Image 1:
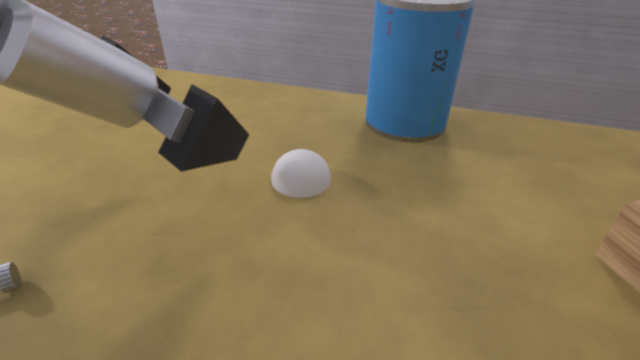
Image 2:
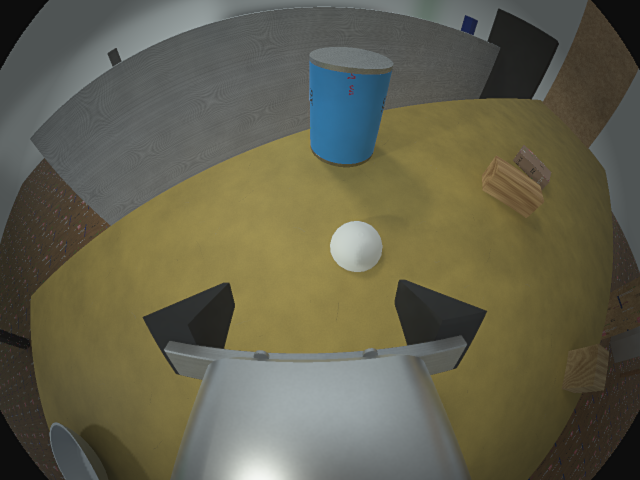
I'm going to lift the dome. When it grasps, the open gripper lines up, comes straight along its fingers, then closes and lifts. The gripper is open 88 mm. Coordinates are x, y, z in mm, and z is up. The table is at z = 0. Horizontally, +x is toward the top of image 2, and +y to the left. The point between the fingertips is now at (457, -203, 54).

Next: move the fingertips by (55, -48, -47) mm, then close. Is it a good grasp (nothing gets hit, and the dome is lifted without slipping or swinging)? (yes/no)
yes
